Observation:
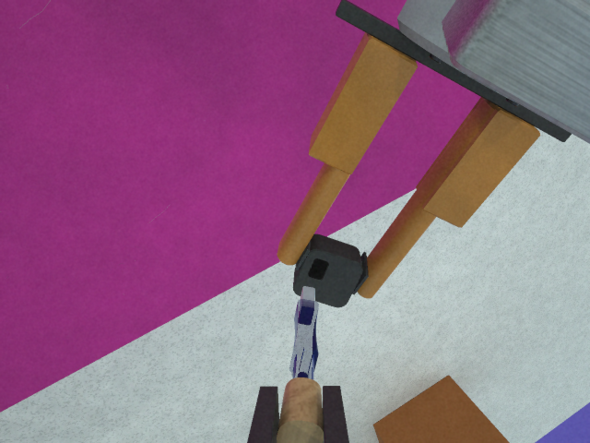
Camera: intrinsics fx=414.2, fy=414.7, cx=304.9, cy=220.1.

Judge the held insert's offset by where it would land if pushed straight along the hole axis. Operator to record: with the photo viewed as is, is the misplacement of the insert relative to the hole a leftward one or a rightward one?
Leftward

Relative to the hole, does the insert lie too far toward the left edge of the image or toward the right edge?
It lies too far toward the left edge.

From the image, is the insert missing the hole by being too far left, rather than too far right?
Yes

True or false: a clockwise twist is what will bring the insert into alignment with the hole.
True

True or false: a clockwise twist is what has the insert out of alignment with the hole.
False

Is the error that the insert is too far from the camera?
Yes

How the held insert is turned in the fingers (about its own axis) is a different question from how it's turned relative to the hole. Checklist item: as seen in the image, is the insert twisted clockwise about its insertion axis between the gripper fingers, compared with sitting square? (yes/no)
Yes

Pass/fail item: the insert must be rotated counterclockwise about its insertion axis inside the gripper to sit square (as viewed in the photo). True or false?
True
